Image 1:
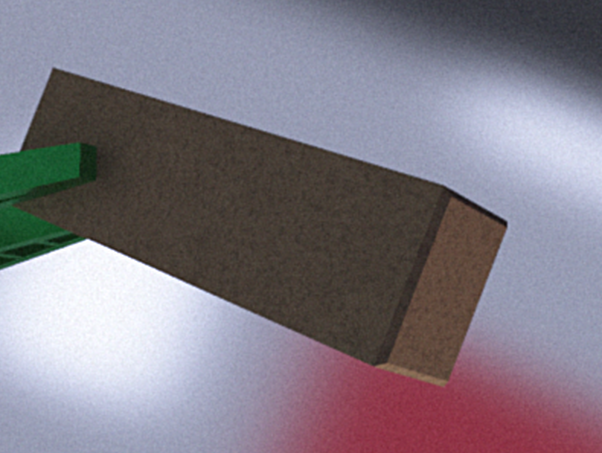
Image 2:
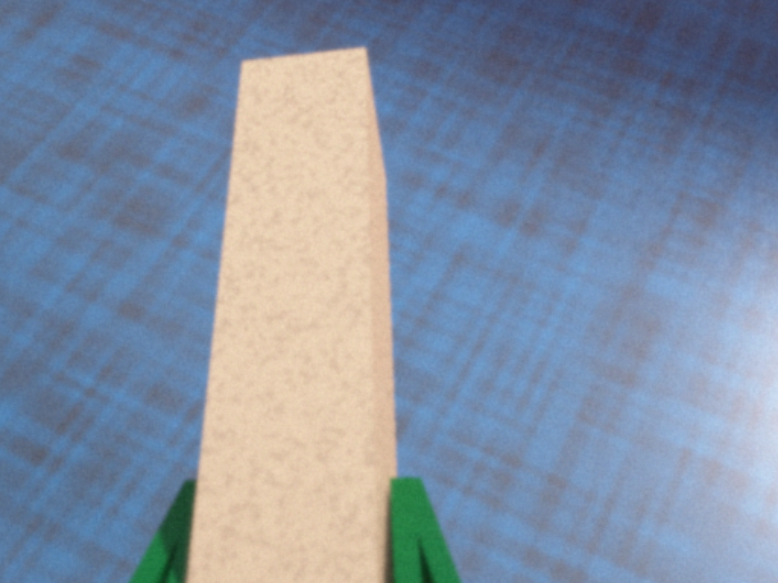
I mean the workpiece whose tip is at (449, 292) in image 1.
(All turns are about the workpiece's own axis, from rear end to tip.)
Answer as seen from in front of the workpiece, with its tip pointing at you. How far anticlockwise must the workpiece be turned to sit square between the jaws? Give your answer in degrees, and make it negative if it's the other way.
+7
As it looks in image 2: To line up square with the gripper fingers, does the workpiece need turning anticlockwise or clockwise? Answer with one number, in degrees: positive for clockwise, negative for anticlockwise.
+7
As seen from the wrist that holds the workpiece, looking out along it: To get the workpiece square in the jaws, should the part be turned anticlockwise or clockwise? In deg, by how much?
clockwise, 7 degrees
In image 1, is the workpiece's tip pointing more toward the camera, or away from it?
toward
